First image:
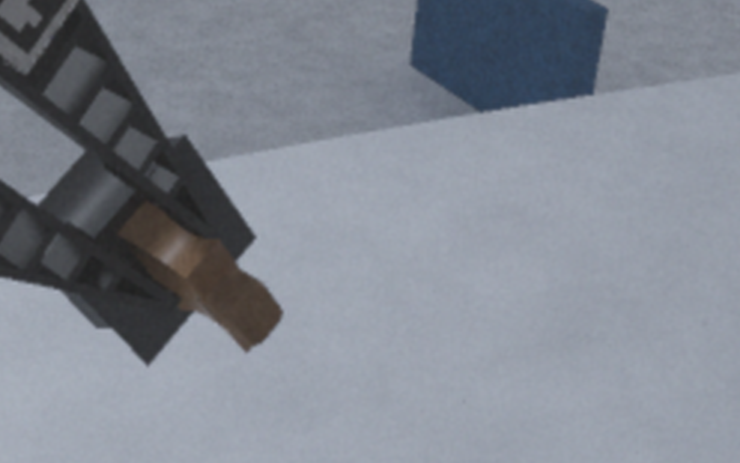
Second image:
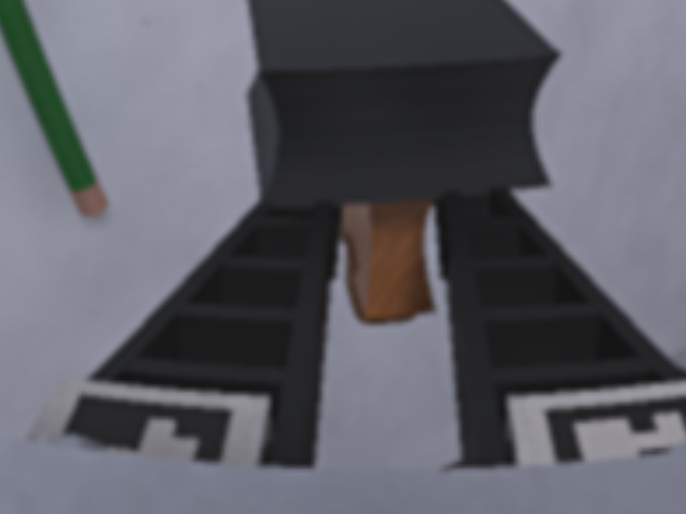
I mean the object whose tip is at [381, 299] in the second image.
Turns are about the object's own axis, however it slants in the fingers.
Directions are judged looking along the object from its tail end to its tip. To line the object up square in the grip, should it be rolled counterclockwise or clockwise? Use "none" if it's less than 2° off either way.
Clockwise

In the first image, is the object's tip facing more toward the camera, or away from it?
Toward
